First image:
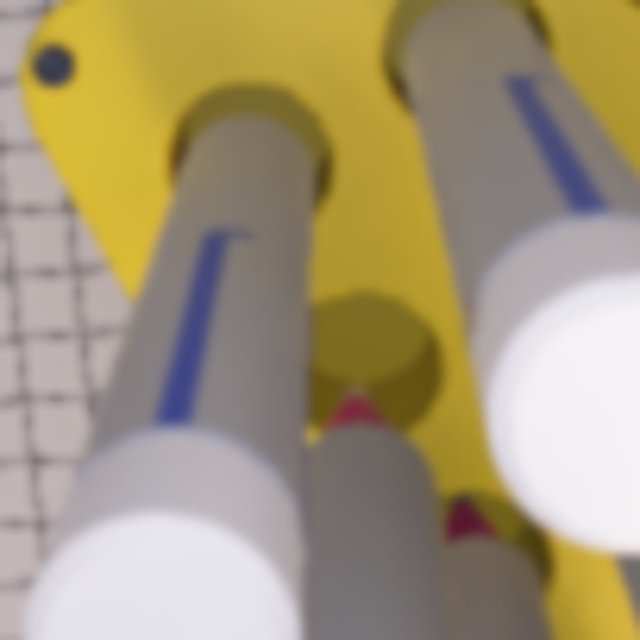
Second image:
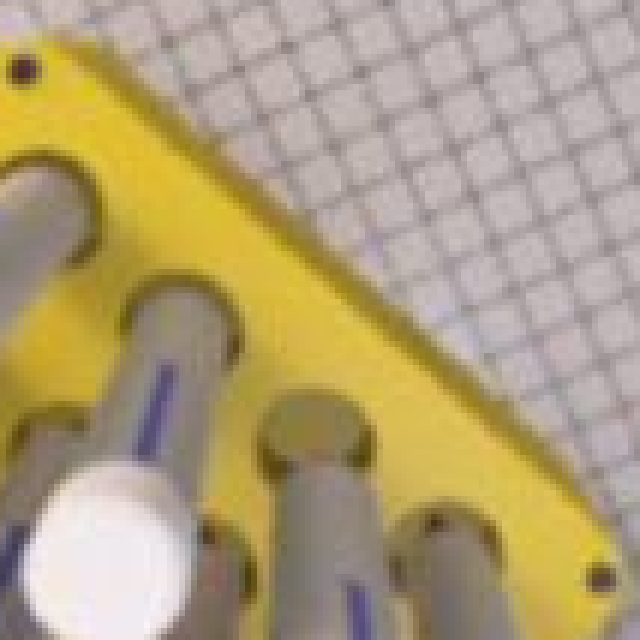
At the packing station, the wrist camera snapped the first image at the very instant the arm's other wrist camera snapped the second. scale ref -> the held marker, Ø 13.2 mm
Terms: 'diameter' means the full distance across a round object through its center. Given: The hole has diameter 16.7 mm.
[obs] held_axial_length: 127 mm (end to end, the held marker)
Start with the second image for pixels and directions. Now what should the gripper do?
It's lined up and straight, so guide it straight in.
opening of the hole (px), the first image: (363, 370)
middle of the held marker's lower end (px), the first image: (356, 390)
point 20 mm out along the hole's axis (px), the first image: (367, 439)
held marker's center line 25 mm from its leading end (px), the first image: (361, 486)
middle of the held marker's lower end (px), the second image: (321, 455)
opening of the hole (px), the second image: (315, 447)
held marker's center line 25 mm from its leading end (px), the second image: (325, 507)
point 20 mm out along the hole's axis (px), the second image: (317, 485)
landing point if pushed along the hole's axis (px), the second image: (320, 444)
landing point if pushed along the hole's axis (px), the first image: (355, 371)
